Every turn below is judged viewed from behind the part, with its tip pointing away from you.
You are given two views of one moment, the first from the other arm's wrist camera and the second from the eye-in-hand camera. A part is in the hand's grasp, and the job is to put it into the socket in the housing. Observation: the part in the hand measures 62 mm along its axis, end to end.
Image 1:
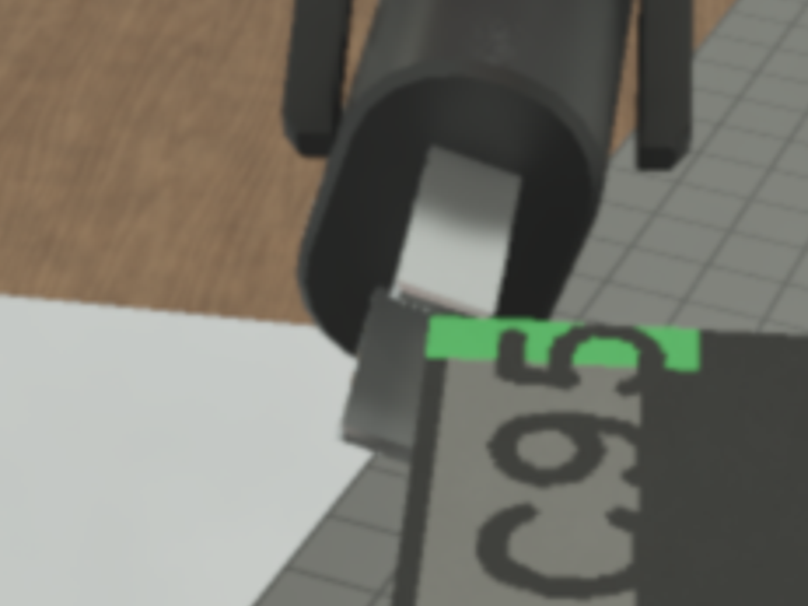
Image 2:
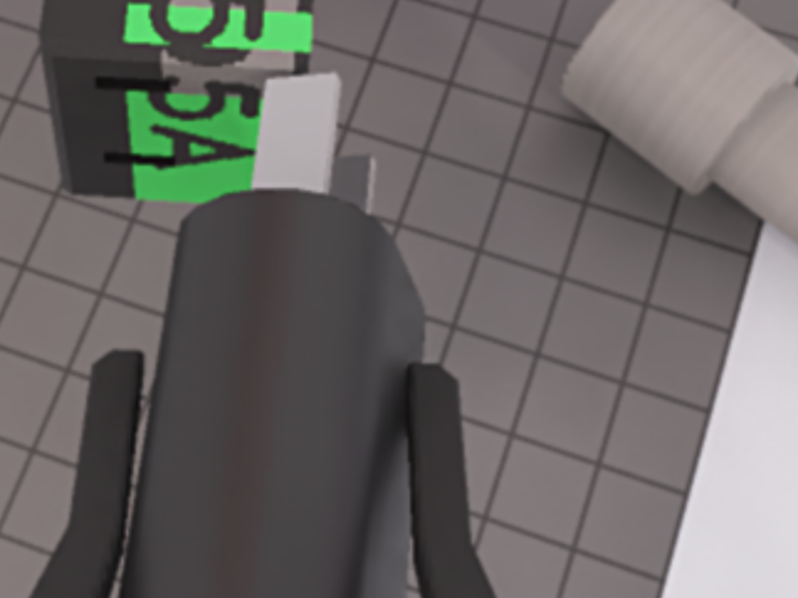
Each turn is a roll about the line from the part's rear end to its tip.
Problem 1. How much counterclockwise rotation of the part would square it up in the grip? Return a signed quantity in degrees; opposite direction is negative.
-18.3
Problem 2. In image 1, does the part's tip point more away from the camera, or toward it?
toward
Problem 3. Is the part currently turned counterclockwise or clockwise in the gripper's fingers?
counterclockwise
